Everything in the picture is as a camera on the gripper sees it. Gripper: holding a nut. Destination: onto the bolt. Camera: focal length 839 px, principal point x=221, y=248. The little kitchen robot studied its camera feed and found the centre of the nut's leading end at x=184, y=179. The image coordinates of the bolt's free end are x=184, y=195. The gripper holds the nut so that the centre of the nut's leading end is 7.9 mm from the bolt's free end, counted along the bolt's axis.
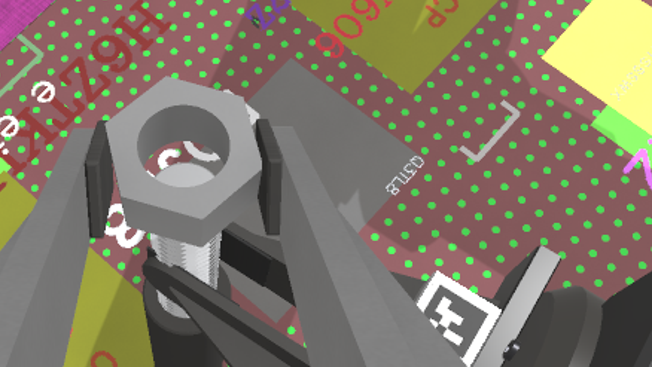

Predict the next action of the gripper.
It's lined up and straight, so slide it straight on.
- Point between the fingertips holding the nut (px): x=183, y=153
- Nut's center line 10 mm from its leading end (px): x=183, y=154
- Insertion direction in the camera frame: [-0.03, 0.37, 0.93]
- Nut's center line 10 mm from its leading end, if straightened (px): x=183, y=154
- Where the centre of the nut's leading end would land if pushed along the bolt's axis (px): x=184, y=196
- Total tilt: 0 degrees
